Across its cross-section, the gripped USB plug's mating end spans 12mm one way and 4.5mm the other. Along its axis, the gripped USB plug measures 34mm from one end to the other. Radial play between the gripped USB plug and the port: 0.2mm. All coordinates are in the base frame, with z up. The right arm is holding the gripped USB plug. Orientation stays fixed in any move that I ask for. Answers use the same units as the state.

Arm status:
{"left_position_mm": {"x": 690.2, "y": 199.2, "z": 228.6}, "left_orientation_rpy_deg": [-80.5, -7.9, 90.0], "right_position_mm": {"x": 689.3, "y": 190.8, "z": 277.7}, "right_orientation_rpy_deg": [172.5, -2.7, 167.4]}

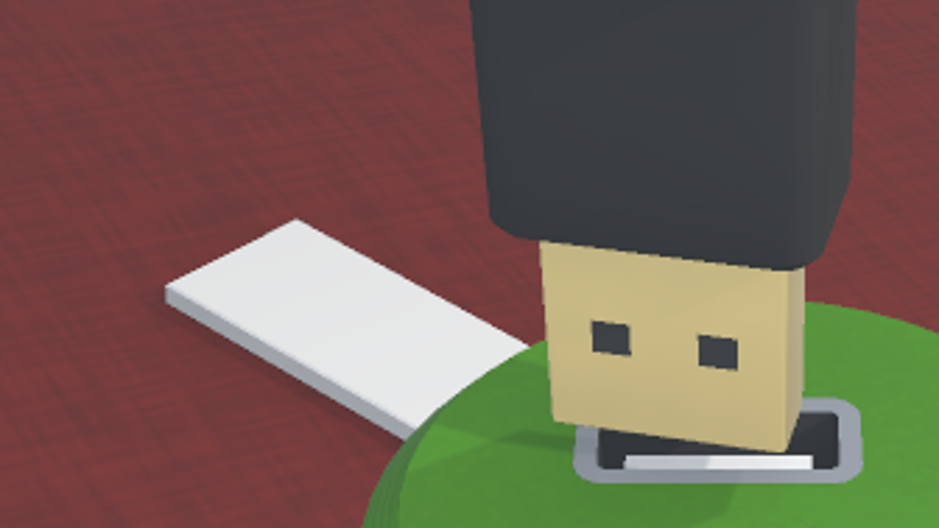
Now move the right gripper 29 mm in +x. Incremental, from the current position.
{"x": 29.0, "y": 0.0, "z": 0.0}
